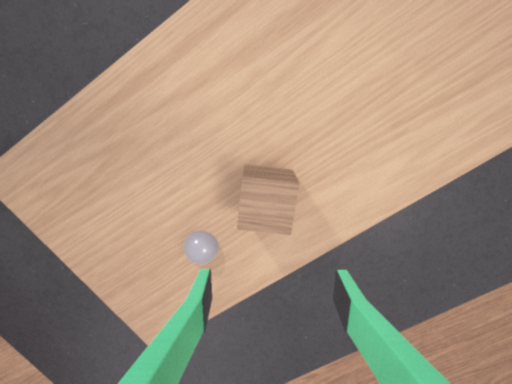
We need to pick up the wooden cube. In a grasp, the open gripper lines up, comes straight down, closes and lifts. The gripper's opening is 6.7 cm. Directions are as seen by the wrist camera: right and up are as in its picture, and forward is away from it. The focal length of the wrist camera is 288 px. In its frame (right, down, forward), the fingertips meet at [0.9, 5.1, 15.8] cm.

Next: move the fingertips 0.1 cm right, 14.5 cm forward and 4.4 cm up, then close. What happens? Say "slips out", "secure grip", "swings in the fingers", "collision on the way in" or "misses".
secure grip

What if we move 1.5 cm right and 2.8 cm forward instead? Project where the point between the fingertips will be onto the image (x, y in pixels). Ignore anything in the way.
[294, 270]
